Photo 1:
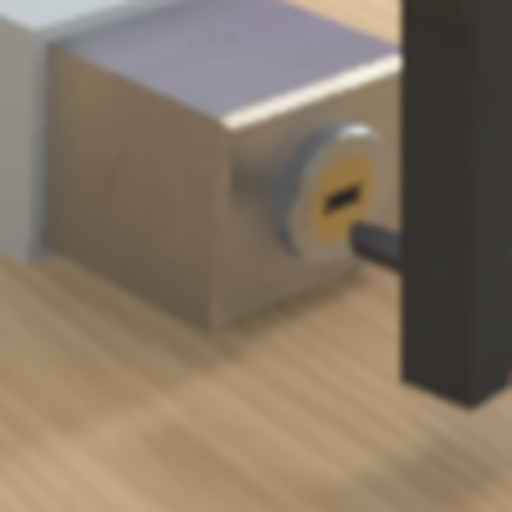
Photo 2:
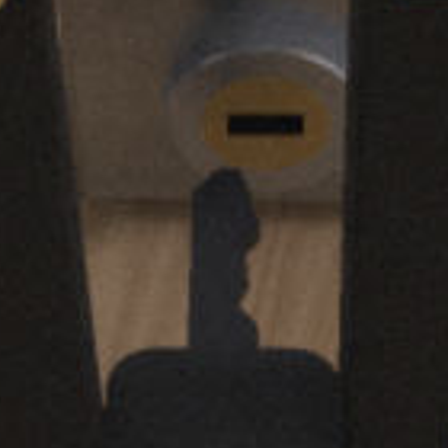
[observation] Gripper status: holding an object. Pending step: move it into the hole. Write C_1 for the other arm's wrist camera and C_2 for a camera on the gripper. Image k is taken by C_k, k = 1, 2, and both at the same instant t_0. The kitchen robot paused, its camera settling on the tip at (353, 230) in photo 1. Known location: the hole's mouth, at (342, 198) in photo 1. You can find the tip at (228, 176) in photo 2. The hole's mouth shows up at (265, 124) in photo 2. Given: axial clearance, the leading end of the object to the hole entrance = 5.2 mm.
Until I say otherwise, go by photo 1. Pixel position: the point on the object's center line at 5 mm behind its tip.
(381, 243)

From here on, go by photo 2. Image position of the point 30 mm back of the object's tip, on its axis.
(222, 428)

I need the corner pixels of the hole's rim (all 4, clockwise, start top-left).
(227, 112), (304, 113), (303, 136), (227, 135)

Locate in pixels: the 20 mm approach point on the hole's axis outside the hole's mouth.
(263, 283)

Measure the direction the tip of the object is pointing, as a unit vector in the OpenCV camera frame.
[0.01, -0.84, 0.54]

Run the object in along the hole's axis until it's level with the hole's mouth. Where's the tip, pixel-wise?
(229, 136)

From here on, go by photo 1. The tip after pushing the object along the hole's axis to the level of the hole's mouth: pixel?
(324, 217)

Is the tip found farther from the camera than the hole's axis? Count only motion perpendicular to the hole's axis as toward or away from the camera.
no

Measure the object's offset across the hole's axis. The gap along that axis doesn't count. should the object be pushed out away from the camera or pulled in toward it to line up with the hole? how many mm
pushed out away from the camera, 2.0 mm
